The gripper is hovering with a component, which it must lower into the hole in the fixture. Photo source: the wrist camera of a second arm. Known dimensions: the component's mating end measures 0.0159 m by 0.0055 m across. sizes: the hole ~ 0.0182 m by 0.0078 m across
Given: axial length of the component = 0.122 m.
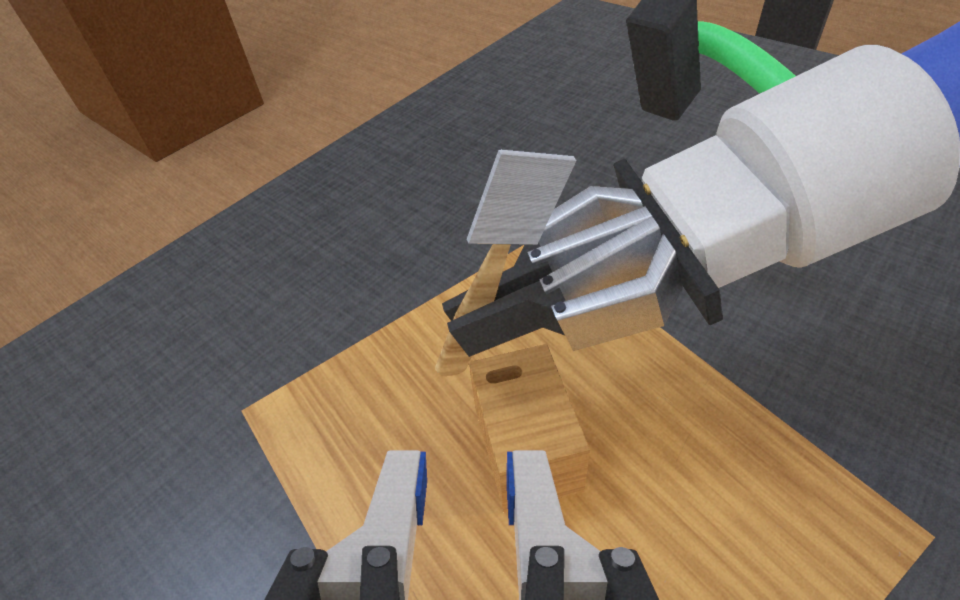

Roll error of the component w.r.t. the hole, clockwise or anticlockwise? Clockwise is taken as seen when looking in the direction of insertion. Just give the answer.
anticlockwise
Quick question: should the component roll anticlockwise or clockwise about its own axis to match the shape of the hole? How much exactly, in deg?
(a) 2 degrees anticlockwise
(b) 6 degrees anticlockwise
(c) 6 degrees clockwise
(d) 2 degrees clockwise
c
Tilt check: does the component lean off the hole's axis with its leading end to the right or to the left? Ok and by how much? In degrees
left, 21 degrees
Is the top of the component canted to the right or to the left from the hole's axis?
right
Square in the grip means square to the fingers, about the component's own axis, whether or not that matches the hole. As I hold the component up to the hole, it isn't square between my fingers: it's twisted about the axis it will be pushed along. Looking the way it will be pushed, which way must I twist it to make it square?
Clockwise
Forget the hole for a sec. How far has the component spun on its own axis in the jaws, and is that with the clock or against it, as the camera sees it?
6 degrees against the clock
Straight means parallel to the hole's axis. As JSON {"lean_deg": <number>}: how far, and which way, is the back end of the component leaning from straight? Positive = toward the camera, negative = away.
{"lean_deg": -2}
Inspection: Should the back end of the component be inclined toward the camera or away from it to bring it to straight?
The back end should be inclined 2° toward the camera.
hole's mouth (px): [504, 374]
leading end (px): [448, 373]
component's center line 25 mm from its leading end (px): [462, 339]
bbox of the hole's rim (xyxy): [485, 365, 522, 383]
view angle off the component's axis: 41 degrees
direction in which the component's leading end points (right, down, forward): [-0.29, 0.70, 0.66]
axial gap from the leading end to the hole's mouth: 4.6 mm
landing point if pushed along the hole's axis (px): [449, 378]
